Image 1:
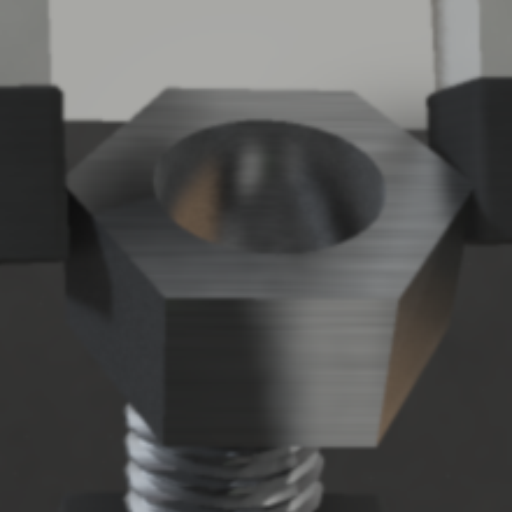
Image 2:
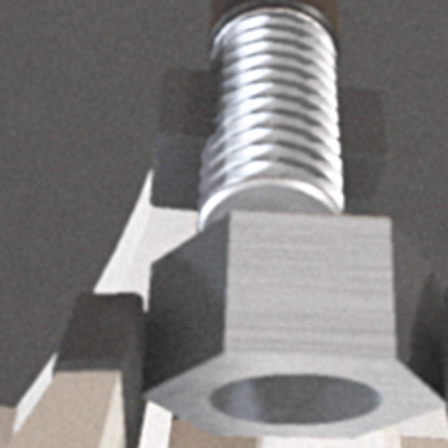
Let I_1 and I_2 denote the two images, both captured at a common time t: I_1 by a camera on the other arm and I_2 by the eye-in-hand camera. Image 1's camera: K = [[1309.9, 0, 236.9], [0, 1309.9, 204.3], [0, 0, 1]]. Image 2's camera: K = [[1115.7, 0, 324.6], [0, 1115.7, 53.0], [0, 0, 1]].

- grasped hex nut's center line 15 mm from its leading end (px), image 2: (295, 384)
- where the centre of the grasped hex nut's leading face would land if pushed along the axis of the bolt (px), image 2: (296, 233)
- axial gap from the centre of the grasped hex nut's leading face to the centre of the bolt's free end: 5.8 mm
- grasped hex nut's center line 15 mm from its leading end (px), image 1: (268, 200)
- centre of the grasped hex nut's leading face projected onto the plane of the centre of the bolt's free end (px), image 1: (258, 380)
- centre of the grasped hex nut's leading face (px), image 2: (296, 267)
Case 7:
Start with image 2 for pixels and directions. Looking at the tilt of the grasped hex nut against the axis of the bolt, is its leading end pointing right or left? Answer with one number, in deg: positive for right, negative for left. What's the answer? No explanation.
1
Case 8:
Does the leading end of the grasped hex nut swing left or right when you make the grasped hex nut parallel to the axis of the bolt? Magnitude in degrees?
left, 1°
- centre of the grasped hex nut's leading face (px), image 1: (259, 326)
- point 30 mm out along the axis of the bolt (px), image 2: (267, 435)
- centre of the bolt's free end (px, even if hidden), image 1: (224, 382)
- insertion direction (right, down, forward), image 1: [-0.01, 0.95, 0.31]
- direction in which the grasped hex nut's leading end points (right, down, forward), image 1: [-0.04, 0.81, 0.59]
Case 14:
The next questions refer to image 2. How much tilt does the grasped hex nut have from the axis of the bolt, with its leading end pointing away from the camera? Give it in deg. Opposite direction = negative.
-18
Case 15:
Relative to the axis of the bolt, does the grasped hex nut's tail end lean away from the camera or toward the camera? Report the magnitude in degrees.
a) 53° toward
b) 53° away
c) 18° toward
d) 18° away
d
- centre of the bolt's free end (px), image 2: (271, 233)
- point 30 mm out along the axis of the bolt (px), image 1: (227, 81)
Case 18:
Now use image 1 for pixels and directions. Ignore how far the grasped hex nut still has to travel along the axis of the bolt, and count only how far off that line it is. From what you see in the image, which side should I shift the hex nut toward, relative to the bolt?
The left
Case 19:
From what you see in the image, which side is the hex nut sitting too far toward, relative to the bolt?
The right
